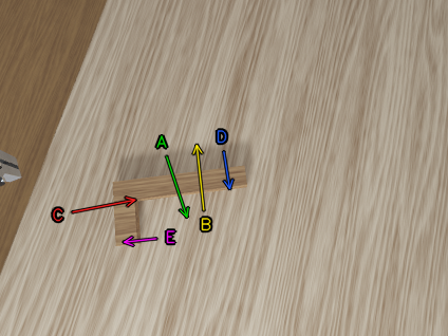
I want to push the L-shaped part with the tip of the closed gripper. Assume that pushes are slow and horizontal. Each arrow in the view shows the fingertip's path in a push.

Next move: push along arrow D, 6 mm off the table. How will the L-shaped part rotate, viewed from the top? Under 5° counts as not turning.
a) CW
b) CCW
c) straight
a
